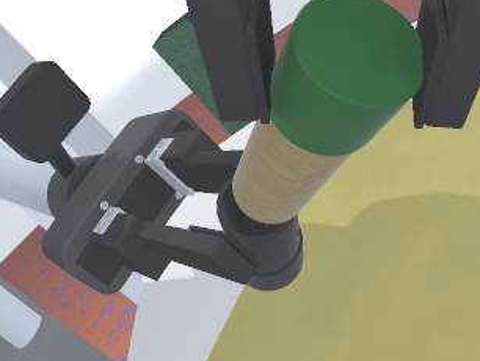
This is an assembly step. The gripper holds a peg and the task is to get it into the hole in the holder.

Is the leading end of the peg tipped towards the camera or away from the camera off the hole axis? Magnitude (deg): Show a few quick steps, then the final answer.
Leading end at [269, 189]
50 mm back along its center line: [305, 131]
If it were straight, that would be at [257, 109]
The difference has a component of 25.7 px towards the camera
At about 2.98 px/mm, that's 25.7 / 2.98 = 8.6 mm
Its tail end leans asin(8.6 / 50) = 10° that way, so its leading end points away from the camera
=> 10° away

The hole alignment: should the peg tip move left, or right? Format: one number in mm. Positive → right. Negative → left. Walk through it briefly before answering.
Leading end at [269, 189], hole at [256, 203]
Gap along the axis ≈ 14.6 mm
Pushed straight in, it lands at [271, 206]
Its miss has a component of 14.6 px right
Scale that way ≈ 2.62 px/mm
Offset = 14.6 / 2.62 = 5.6 mm
=> -5.6

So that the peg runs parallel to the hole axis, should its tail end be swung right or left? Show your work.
Leading end at [269, 189]
50 mm back along its center line: [305, 131]
If it were straight, that would be at [257, 109]
The difference has a component of 43.7 px right
At about 3.69 px/mm, that's 43.7 / 3.69 = 11.8 mm
Its tail end leans asin(11.8 / 50) = 14° that way, so its leading end points left
=> Left

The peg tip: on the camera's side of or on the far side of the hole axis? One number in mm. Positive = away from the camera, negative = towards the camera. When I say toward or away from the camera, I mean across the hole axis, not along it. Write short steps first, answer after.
Leading end at [269, 189], hole at [256, 203]
Gap along the axis ≈ 14.6 mm
Pushed straight in, it lands at [271, 206]
Its miss has a component of 5.6 px towards the camera
Scale that way ≈ 2.34 px/mm
Offset = 5.6 / 2.34 = 2.4 mm
=> -2.4
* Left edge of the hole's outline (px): [221, 210]
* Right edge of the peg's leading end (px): [299, 185]
